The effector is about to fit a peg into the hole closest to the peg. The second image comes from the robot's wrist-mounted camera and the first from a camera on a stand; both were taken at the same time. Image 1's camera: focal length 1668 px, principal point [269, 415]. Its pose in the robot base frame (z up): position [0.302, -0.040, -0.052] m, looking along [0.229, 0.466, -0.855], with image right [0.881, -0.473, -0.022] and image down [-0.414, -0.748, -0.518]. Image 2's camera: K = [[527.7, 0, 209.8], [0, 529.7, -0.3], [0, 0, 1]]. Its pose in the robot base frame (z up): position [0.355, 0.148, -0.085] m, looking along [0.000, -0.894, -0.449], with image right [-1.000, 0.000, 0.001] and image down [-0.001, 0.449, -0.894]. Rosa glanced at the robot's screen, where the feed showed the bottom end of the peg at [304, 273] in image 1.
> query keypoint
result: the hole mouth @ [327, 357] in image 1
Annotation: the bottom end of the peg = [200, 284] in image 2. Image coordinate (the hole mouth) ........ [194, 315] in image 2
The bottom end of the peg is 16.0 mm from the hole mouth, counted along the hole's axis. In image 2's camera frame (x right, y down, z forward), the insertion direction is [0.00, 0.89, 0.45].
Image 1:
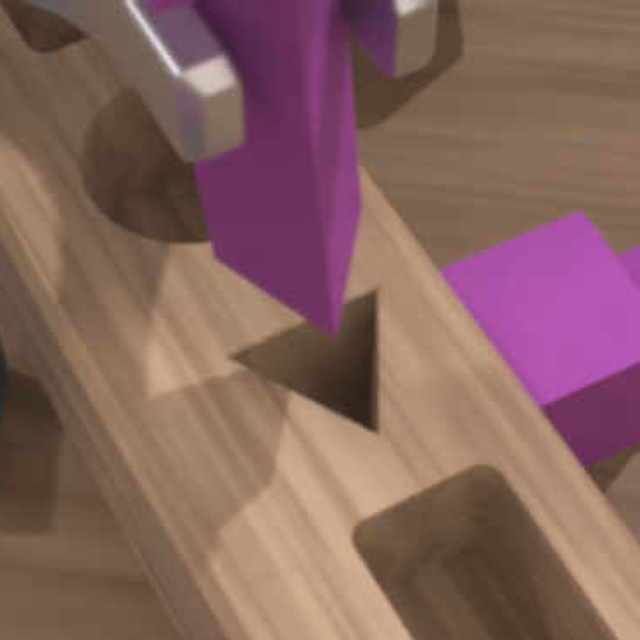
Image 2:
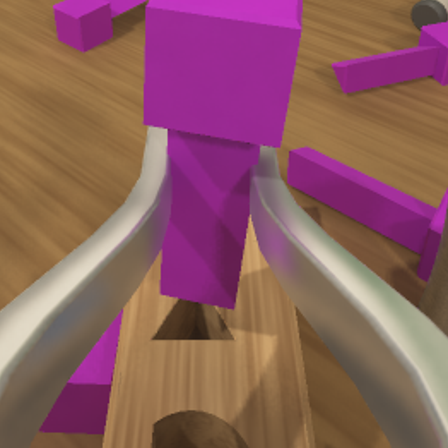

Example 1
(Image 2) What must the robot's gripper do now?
Tilt the peg's upper end 4° left, pivoting on its bottom. Turn it 9° counterclockwise, as seen from its upper end. Shift the peg 1.7 mm left and 2.4 mm to the far side. Then guide it straight in.

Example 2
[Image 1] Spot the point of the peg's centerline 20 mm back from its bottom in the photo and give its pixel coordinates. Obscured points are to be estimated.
[289, 165]

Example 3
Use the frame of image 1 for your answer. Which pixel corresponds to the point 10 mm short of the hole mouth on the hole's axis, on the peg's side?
[327, 311]

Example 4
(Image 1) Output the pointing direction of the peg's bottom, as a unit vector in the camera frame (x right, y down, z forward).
[0.10, 0.50, 0.86]

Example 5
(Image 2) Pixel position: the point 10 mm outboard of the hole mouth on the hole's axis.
[193, 291]

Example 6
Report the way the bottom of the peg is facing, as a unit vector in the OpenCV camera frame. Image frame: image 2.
[-0.08, 0.88, 0.46]

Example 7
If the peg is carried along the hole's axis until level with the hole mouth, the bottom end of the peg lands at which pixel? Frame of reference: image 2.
[200, 324]

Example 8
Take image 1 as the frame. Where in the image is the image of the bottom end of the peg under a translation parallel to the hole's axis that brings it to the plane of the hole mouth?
[305, 349]

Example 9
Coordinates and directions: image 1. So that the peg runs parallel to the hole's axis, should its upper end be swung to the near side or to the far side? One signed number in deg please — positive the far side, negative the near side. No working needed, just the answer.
1
